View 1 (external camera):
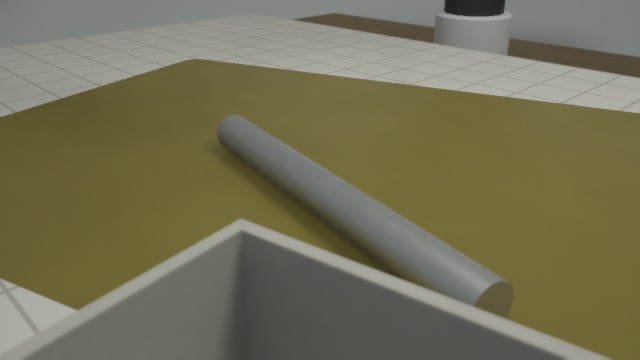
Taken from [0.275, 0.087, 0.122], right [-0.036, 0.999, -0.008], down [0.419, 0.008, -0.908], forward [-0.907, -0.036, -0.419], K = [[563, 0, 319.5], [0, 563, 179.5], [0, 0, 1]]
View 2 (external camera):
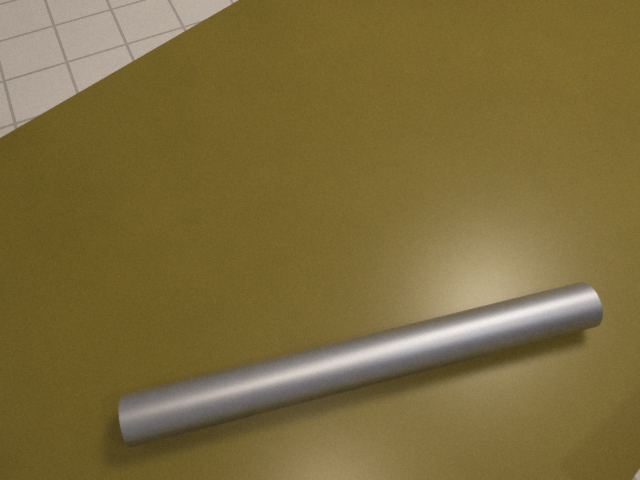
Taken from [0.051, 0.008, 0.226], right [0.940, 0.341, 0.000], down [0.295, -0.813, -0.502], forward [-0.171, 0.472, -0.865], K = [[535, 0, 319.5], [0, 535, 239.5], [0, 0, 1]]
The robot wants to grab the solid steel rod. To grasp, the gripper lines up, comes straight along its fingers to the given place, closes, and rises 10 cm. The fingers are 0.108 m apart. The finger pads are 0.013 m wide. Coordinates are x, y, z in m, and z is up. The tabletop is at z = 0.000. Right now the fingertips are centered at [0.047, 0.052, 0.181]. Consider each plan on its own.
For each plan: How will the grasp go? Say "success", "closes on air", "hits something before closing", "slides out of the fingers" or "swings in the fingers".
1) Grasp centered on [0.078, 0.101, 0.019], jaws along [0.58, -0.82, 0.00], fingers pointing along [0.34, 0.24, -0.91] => slides out of the fingers
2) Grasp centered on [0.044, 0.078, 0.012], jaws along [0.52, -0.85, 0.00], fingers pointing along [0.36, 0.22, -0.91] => success
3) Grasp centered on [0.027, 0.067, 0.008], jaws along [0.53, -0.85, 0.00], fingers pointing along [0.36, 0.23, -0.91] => success
